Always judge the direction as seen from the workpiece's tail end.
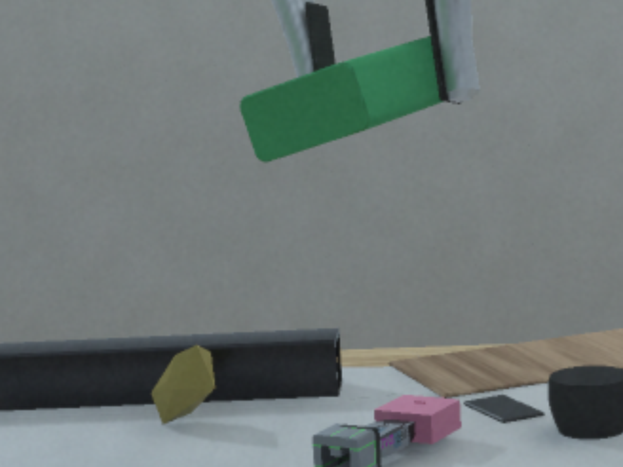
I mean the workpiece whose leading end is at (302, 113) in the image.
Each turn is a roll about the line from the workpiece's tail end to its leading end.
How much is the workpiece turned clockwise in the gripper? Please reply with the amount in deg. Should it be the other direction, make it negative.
3
